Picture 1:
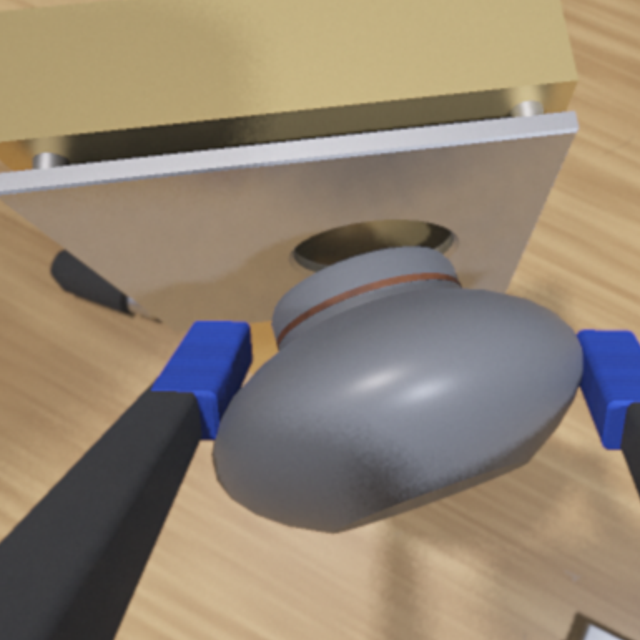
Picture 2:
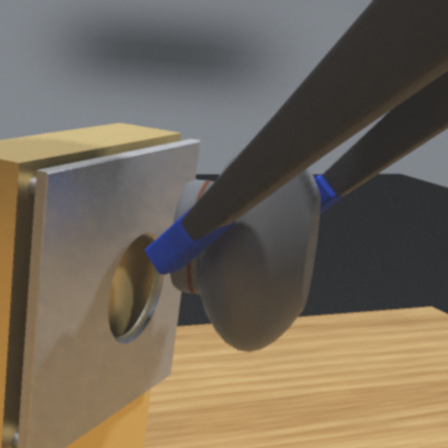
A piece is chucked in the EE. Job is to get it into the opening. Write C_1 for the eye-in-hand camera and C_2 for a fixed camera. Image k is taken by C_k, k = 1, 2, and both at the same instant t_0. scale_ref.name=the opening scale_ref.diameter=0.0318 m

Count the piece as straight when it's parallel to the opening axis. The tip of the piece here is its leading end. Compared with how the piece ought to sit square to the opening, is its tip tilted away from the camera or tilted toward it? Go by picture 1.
Away from the camera

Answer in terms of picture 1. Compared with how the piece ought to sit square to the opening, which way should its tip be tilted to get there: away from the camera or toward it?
Toward it

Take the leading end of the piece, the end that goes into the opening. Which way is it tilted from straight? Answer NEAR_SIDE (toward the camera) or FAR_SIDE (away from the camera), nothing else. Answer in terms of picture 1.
FAR_SIDE

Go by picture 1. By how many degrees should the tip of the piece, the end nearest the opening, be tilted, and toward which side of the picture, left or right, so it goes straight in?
12° to the right

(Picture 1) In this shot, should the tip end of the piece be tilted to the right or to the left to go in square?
It should be tilted to the right.

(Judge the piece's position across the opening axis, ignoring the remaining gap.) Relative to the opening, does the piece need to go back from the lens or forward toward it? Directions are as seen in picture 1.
Back from the lens, 19.8 mm.

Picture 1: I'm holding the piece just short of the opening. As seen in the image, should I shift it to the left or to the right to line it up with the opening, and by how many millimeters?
To the right, 3.1 mm

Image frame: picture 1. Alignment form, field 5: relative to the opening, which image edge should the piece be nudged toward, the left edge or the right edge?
Right edge

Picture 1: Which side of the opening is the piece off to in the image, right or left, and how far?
Left, 3.1 mm
